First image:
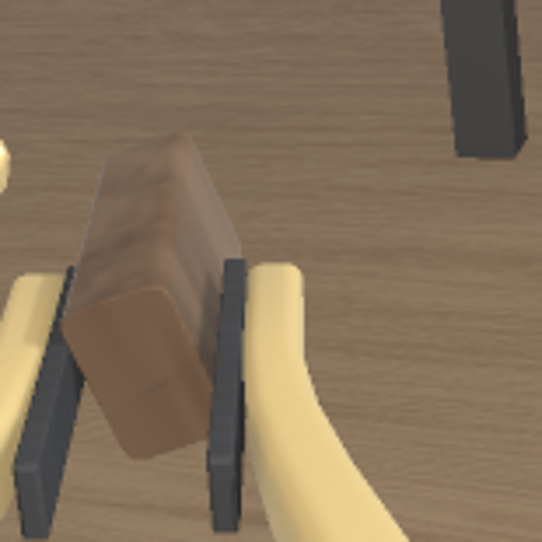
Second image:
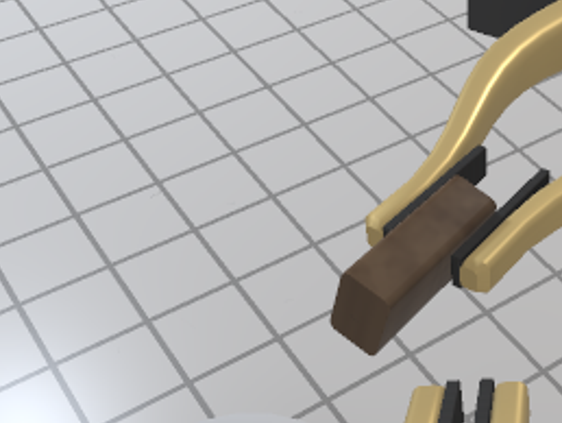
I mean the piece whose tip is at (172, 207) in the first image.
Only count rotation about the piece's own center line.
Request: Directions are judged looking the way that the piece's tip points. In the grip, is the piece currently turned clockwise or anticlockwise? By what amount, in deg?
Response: anticlockwise, 19°
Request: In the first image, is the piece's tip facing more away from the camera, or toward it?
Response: away
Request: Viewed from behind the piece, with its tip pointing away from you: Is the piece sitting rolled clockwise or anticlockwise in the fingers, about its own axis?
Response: anticlockwise
